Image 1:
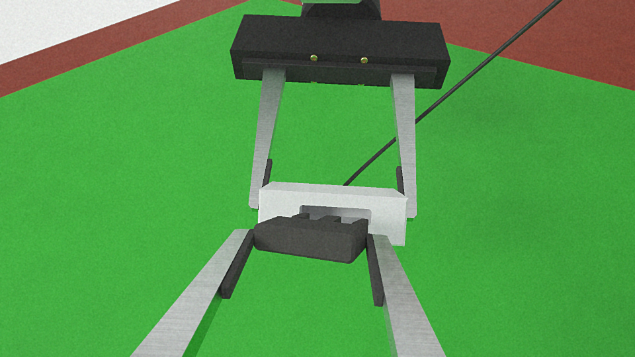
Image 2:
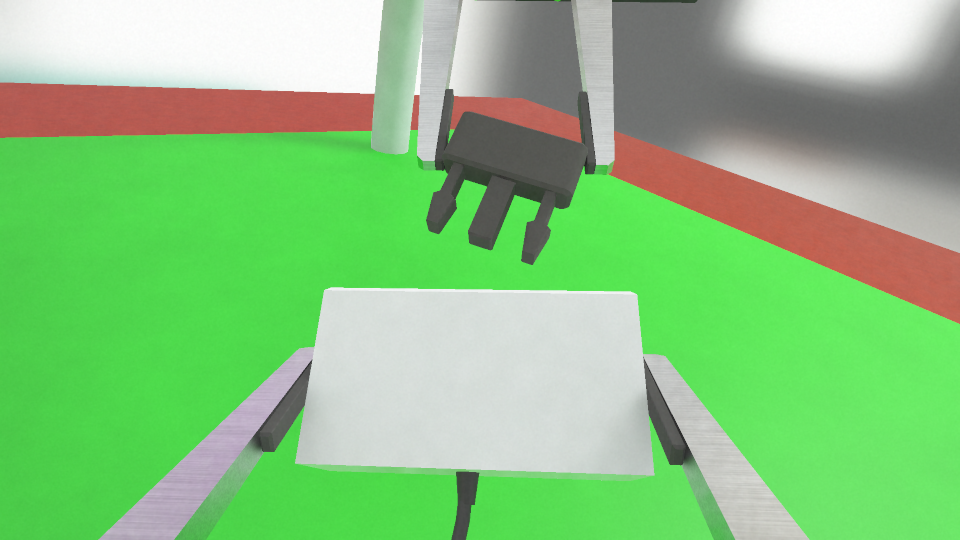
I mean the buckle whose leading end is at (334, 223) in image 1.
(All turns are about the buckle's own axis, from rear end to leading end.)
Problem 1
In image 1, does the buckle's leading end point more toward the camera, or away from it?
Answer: Away
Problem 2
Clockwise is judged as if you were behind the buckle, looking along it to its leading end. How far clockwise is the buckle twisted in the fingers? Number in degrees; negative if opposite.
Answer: 0
